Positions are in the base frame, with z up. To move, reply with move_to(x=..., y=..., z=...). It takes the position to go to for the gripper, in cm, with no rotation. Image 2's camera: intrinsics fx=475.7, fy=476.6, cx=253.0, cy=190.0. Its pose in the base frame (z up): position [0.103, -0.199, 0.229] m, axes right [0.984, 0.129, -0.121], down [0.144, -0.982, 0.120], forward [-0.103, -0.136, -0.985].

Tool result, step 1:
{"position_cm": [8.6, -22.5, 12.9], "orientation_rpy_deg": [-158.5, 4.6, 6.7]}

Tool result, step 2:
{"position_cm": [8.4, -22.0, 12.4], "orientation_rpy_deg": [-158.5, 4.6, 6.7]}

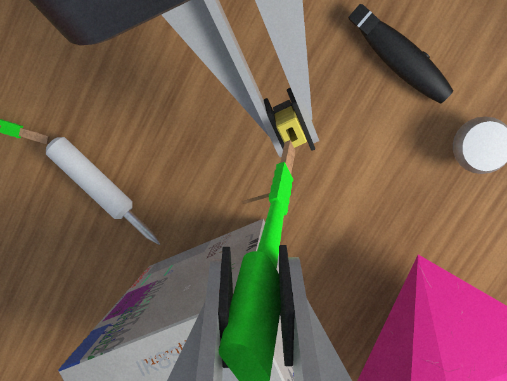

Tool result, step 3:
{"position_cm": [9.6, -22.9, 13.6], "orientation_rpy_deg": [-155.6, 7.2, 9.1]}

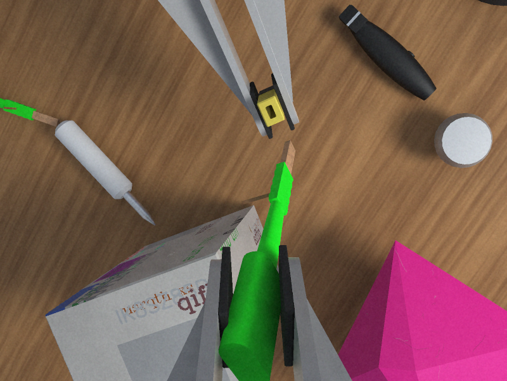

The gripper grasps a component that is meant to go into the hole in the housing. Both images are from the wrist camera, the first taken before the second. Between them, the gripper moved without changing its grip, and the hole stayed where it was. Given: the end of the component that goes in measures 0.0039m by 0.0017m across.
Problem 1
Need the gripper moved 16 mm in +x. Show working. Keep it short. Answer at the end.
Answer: Now at [9.6, -22.9, 13.6]
Move by [1.6, 0.0, 0.0]
x: 9.6 + 1.6 = 11.2
y: -22.9 + 0.0 = -22.9
z: 13.6 + 0.0 = 13.6
=> move_to(x=11.2, y=-22.9, z=13.6)
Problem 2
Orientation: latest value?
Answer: [-155.6, 7.2, 9.1]
